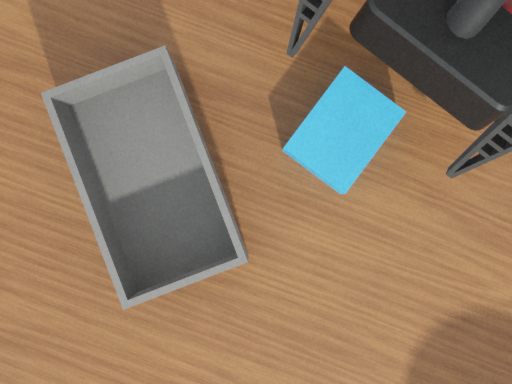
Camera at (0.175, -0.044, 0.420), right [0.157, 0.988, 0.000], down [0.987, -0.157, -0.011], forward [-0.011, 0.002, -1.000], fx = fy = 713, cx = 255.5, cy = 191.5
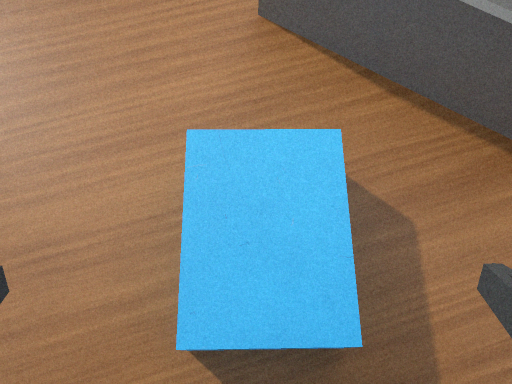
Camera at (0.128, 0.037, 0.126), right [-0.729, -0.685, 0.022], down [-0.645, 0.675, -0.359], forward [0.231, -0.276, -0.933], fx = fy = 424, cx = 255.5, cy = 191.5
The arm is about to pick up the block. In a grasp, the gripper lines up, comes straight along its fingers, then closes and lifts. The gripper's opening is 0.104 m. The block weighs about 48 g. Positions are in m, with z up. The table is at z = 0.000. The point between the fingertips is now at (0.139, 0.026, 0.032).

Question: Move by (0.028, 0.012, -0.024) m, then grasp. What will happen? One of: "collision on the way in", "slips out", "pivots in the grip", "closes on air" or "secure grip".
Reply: collision on the way in
